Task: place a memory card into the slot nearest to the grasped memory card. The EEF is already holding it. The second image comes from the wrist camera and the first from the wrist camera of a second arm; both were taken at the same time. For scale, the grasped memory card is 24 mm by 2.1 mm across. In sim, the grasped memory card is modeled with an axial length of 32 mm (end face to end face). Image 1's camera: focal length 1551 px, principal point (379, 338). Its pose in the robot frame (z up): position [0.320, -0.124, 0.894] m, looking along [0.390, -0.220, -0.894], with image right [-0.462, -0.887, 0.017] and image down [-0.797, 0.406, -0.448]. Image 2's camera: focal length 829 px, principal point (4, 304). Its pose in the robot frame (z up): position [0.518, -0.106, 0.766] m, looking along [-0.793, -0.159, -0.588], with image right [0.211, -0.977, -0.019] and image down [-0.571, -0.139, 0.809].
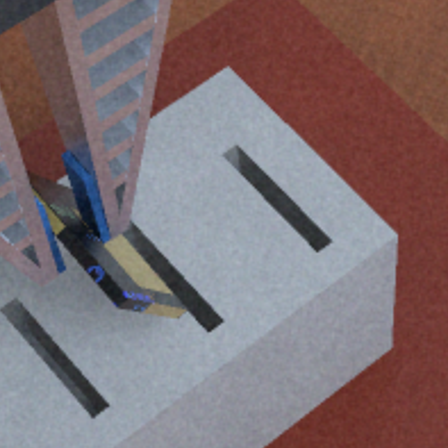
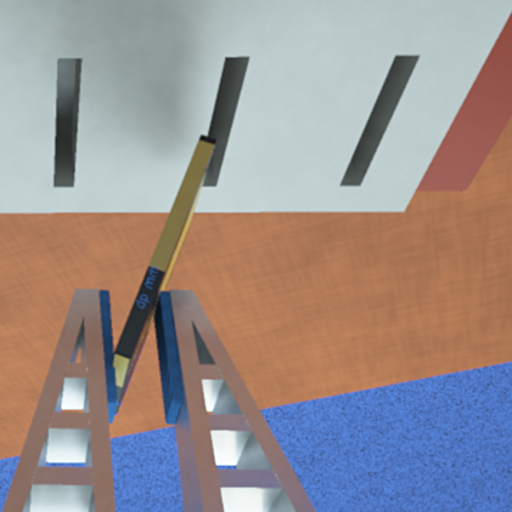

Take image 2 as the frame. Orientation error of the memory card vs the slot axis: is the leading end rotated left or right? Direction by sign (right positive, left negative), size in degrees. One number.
25
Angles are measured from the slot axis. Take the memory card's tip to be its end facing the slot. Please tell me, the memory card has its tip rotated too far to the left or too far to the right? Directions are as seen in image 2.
Too far to the right.
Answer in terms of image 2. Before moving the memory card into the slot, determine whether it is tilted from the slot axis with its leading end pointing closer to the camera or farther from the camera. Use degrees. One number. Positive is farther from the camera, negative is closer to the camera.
-6
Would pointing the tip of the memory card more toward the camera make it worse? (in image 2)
Yes
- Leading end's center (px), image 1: (133, 257)
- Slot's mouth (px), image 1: (168, 274)
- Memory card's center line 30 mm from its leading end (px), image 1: (70, 238)
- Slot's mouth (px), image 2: (220, 127)
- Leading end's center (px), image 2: (194, 185)
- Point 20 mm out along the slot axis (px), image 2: (240, 228)
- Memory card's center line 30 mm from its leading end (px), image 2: (120, 373)
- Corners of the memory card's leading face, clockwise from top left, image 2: (201, 133), (217, 138), (189, 228), (175, 223)
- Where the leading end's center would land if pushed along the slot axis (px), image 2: (185, 127)
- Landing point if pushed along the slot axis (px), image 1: (142, 293)
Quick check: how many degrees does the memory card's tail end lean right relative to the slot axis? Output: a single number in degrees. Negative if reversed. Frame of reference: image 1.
-14
